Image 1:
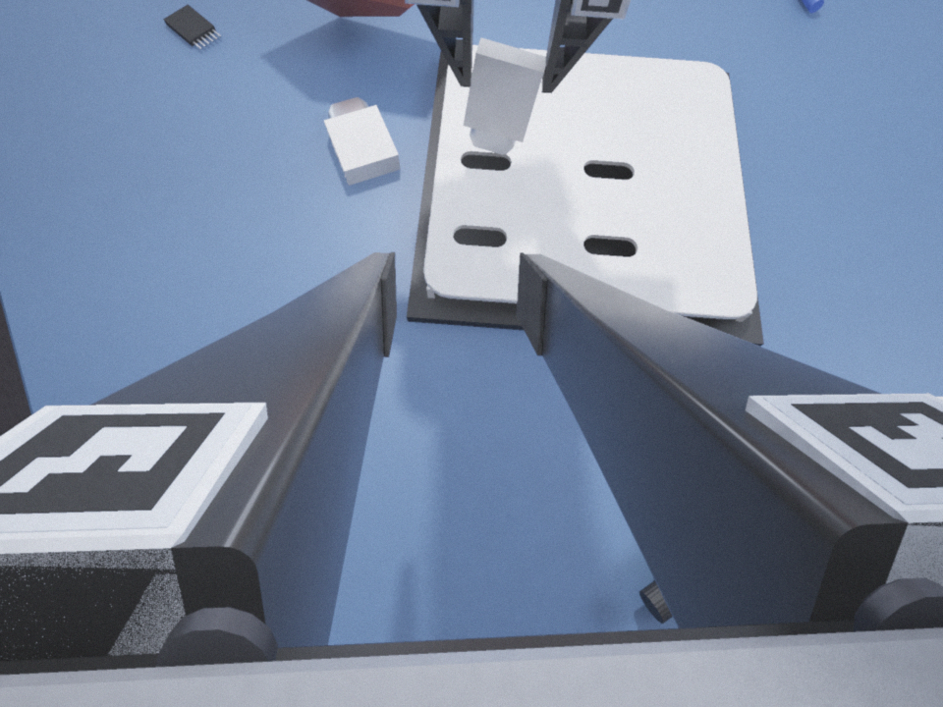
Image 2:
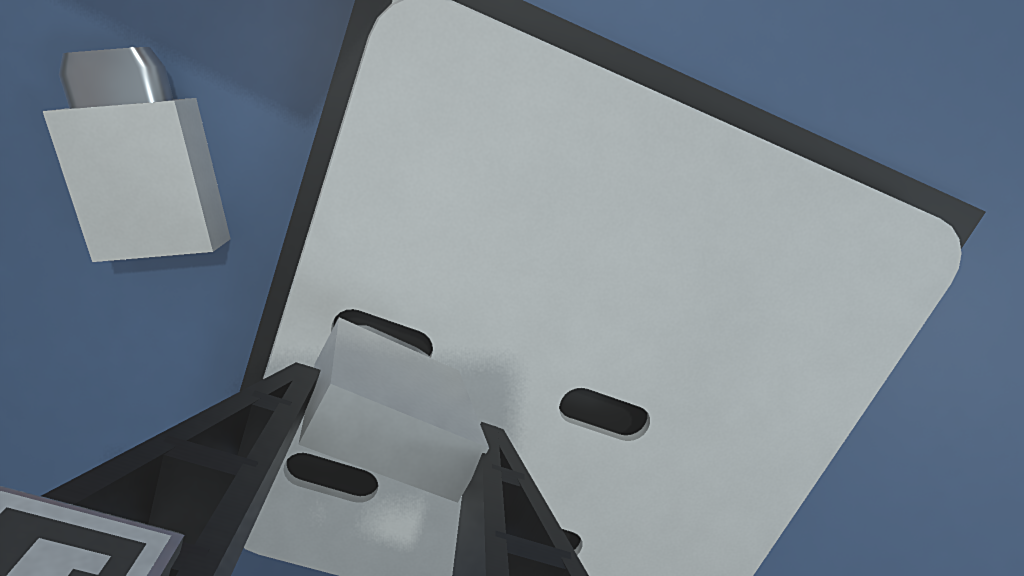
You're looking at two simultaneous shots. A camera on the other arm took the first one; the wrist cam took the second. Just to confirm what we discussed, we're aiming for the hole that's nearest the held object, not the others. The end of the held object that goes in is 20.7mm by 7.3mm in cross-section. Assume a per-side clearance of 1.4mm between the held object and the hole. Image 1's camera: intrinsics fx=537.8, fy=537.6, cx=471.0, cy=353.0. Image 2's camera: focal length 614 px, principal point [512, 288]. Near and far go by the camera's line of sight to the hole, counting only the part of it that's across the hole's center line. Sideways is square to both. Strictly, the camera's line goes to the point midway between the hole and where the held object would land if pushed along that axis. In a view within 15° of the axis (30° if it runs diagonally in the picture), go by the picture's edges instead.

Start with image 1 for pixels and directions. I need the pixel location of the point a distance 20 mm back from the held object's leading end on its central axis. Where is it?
[499, 107]

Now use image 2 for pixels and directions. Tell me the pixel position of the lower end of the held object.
[387, 348]

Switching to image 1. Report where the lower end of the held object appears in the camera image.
[490, 146]

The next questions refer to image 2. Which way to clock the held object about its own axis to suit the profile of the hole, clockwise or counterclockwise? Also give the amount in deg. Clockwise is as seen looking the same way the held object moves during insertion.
8° counterclockwise

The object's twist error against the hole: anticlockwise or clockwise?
The twist error is clockwise.

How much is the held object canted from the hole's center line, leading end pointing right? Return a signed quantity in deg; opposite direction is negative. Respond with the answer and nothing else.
-8

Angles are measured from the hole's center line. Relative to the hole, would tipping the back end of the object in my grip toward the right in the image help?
No

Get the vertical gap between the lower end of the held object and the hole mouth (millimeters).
7

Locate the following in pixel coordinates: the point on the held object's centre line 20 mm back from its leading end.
[391, 385]

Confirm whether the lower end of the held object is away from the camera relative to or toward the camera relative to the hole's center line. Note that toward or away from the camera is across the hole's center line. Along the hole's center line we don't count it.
Toward

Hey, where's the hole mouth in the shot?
[382, 339]

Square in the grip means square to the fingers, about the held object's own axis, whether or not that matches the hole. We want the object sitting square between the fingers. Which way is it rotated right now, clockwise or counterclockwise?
Right now it's rotated clockwise, by 8°.

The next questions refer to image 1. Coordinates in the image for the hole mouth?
[486, 160]

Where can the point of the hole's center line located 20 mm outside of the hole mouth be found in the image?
[488, 128]

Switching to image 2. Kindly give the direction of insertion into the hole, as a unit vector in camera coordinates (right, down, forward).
[-0.05, -0.35, 0.94]

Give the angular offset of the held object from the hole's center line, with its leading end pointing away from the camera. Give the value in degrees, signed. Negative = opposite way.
9

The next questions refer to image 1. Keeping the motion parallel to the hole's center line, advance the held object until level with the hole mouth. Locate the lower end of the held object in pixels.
[489, 157]

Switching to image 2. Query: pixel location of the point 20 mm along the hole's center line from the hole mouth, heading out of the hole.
[367, 382]

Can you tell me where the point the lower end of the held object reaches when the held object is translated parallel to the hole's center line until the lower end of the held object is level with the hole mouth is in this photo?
[391, 335]
